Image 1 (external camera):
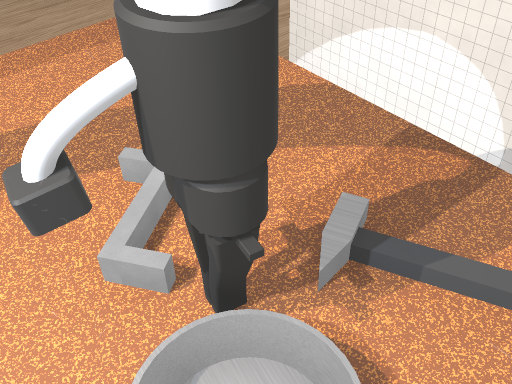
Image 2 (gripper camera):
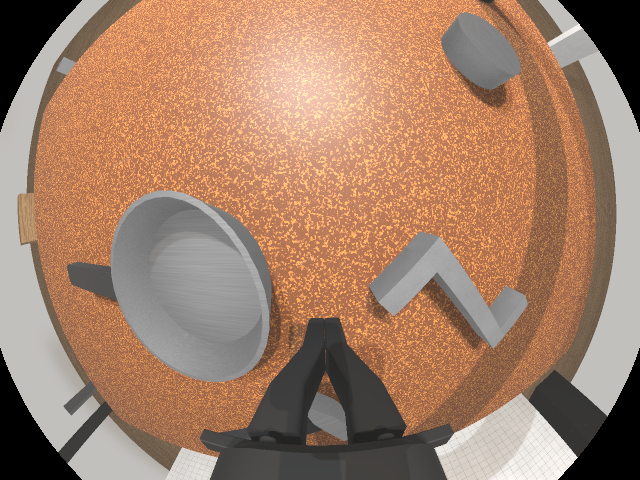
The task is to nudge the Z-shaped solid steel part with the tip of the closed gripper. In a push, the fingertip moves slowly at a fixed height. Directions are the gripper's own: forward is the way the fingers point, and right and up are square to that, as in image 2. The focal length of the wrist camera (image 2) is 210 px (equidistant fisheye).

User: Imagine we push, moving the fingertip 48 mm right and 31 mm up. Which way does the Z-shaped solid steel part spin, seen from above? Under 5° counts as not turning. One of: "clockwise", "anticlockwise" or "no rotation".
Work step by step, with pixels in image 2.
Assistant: The push goes from [324, 331] to [398, 284].
In image 2, it goes mostly right.
The center of mass is at [465, 298]. Projected to the push's height, it's at [461, 295].
The push's line passes above the center of mass.
Pushing right, above the center of mass, turns it clockwise.
Answer: clockwise
